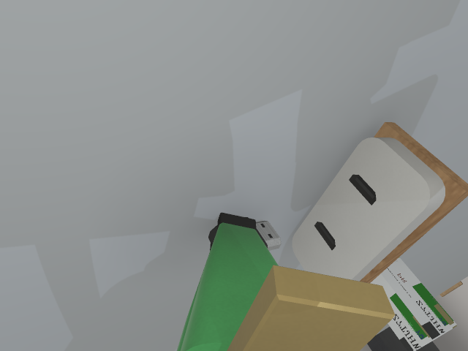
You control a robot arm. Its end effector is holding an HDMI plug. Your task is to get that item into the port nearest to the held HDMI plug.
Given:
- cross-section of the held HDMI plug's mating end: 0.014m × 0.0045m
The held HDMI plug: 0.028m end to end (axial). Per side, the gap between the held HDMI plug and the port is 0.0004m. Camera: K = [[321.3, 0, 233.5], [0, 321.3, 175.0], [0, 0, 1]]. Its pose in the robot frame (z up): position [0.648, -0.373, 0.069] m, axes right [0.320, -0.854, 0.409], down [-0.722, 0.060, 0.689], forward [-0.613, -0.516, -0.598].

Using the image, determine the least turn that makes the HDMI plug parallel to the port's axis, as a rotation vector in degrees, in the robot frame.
[-1, 0, -1]
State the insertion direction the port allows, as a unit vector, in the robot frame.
[0.00, -1.00, 0.00]
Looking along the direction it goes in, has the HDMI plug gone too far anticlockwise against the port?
Yes
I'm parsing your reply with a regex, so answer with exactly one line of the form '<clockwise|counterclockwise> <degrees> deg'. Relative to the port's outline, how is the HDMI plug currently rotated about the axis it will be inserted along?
counterclockwise 6 deg
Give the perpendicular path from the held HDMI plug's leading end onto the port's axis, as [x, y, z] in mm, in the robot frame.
[0.0, 0.0, 6.4]
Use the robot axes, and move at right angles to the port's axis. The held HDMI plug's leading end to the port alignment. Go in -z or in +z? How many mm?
+z, 6 mm
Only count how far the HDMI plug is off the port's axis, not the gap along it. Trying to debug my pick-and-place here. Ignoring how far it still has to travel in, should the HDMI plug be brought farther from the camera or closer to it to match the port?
Closer
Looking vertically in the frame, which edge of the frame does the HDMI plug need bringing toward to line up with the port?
The bottom edge
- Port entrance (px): (325, 234)
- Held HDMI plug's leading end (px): (272, 232)
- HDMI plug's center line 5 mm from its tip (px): (263, 234)
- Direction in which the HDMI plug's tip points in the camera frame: [0.86, -0.08, 0.51]
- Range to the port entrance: 15.9 cm
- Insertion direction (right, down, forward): [0.85, -0.06, 0.52]
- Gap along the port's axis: 27 mm
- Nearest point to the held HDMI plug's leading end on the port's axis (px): (279, 244)
